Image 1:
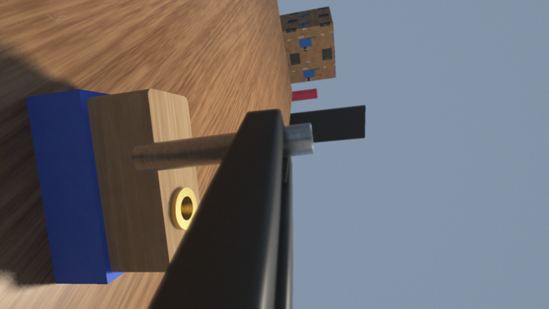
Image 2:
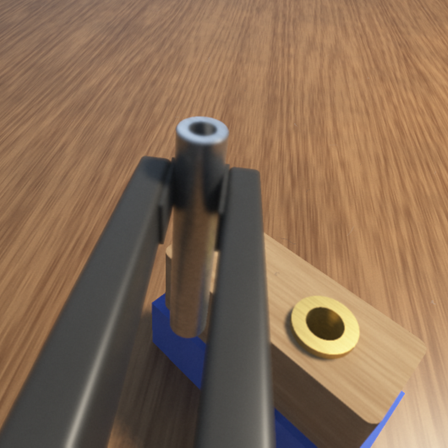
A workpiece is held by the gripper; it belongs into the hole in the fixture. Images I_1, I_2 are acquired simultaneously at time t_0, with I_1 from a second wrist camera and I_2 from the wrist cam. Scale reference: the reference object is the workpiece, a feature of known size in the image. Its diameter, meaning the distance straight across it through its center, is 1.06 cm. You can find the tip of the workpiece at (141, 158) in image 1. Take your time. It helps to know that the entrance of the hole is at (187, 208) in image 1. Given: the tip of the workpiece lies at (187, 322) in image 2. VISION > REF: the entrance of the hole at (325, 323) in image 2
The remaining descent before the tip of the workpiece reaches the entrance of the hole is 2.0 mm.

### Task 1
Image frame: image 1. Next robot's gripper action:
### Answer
Move the workpiece 2.2 cm down in the image and 3.5 cm away from the camera. Then push it straight in.
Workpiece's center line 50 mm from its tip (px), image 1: (272, 143)
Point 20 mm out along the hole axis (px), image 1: (225, 206)
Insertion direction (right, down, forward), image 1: [-0.98, 0.08, 0.19]
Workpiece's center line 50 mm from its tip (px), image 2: (198, 185)
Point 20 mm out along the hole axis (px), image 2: (343, 281)
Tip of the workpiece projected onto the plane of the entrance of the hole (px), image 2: (187, 326)
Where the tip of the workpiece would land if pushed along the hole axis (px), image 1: (136, 158)

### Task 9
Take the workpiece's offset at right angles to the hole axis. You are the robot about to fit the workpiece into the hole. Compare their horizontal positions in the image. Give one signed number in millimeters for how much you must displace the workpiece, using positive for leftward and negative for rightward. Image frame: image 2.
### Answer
-39 mm
